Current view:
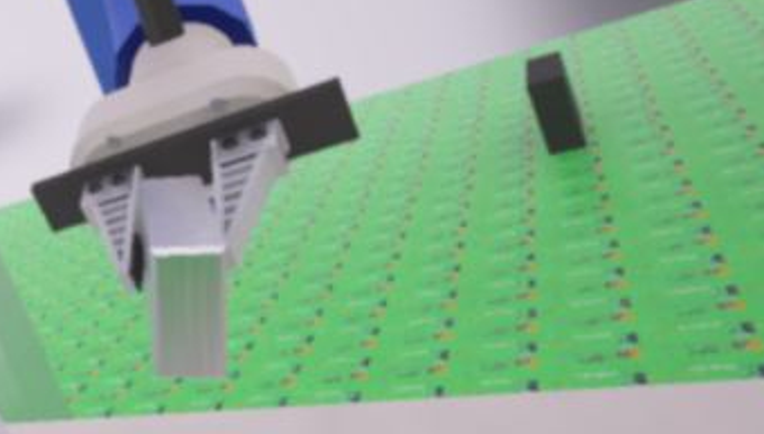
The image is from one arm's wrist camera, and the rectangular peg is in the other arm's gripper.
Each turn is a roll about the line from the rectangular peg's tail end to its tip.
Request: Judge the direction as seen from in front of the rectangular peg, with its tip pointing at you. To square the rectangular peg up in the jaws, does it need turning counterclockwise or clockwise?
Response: Counterclockwise

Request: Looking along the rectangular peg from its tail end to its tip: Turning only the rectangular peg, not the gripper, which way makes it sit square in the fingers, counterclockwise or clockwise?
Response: Clockwise

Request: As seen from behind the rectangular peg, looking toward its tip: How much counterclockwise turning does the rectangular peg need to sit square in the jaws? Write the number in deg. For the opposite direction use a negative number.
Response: -19

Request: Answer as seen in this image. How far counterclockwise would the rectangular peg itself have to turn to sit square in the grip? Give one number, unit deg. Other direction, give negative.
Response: 19
